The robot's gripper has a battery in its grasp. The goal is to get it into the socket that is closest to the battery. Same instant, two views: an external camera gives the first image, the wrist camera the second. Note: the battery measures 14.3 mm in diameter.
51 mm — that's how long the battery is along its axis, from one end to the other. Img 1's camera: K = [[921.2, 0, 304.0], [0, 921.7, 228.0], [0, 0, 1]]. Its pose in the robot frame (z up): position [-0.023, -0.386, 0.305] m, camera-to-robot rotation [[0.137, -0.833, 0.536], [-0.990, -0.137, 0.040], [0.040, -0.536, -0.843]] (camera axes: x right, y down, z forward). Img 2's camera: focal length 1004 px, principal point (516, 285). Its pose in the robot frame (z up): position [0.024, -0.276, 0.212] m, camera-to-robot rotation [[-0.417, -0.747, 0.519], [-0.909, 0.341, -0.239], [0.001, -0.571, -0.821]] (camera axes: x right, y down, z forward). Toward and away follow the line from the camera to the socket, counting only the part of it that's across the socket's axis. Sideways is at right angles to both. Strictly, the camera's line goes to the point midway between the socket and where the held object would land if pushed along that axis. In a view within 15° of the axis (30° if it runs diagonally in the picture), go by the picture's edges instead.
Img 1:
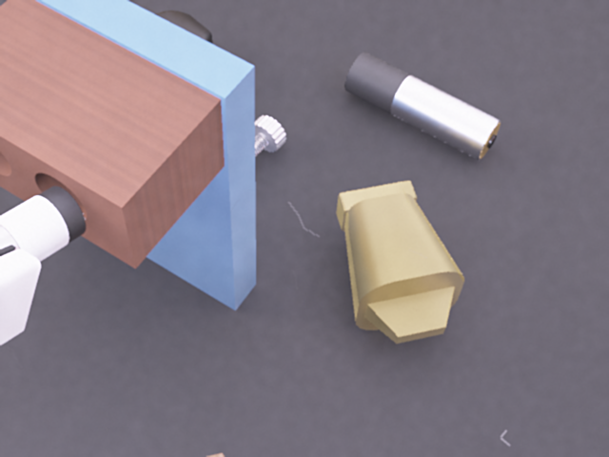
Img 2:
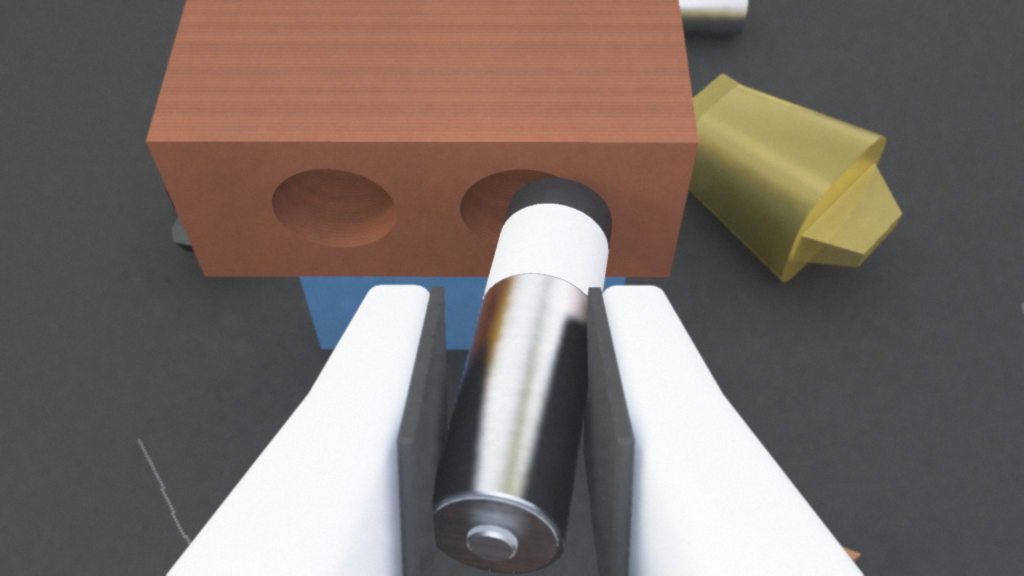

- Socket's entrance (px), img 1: (60, 197)
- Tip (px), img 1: (68, 209)
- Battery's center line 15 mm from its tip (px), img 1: (20, 239)
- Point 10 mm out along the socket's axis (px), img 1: (34, 223)
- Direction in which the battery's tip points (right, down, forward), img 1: [0.65, -0.49, 0.58]
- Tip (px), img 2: (559, 218)
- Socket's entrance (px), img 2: (521, 210)
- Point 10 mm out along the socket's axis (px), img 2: (521, 269)
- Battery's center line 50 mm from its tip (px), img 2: (493, 537)
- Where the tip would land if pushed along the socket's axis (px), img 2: (559, 204)
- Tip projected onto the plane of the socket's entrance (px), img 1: (75, 203)
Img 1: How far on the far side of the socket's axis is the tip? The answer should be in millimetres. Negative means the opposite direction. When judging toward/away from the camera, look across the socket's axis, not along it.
-3.7
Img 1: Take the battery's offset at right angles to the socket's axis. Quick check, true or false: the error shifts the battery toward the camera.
True
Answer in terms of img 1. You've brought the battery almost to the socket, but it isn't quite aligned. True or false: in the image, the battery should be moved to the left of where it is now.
True
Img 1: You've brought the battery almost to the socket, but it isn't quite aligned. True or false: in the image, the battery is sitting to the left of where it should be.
False
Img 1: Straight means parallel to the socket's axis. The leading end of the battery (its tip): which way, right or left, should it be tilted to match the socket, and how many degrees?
Left, 14°
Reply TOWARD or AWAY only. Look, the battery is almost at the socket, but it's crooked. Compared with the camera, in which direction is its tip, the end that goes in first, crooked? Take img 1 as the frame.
AWAY
